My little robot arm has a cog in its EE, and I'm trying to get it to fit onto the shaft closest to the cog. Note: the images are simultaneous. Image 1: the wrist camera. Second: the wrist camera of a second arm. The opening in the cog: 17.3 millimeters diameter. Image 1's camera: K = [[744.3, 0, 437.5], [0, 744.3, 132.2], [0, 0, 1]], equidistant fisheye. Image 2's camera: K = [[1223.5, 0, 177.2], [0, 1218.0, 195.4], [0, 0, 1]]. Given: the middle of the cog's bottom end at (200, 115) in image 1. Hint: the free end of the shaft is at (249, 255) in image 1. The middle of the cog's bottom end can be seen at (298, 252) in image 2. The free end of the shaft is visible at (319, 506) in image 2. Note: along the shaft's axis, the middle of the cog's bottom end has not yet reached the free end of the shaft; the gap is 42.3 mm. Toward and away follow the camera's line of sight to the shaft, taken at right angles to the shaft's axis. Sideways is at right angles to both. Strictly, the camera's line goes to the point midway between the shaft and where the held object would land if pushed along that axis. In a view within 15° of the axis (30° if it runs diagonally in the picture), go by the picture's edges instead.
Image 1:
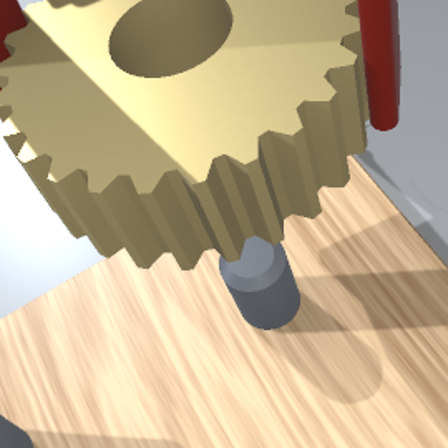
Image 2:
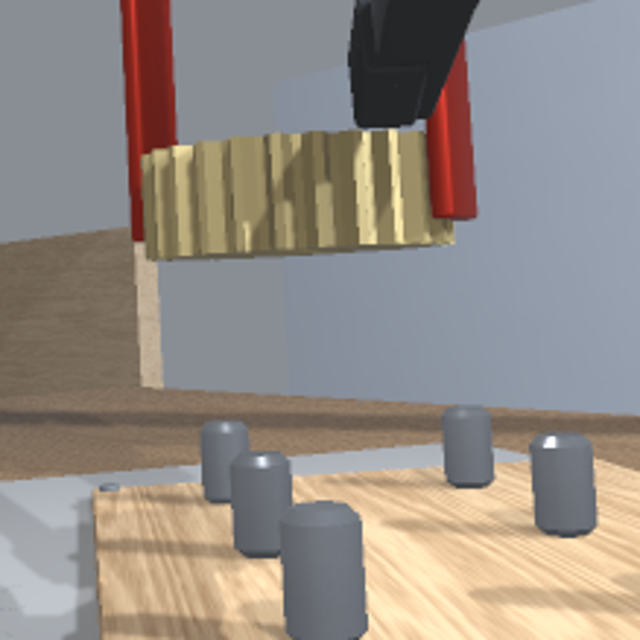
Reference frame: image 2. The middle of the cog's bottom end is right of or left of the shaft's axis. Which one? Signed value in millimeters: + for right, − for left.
-0.9
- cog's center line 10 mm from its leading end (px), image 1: (183, 68)
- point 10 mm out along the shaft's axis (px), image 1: (238, 228)
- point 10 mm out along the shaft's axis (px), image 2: (315, 445)
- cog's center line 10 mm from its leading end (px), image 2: (295, 193)
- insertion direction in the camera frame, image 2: [0.05, 1.00, -0.08]
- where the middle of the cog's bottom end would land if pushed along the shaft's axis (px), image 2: (313, 505)
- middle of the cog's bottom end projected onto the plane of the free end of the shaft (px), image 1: (255, 257)

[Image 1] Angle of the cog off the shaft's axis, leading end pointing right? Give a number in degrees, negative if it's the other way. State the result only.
0
